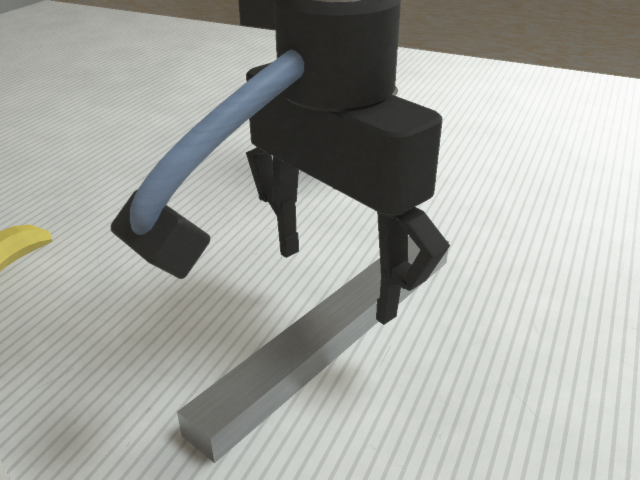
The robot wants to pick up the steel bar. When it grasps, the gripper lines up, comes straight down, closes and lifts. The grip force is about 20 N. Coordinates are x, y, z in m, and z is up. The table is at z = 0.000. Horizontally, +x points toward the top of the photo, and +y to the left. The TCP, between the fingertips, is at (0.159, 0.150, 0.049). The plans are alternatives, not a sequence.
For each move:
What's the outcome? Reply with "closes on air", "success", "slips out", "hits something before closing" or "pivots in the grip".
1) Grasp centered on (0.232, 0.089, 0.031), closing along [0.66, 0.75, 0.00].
closes on air
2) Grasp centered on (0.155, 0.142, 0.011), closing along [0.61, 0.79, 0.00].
success
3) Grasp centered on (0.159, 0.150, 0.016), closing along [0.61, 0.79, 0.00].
success
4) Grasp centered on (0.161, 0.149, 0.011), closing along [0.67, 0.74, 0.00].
success
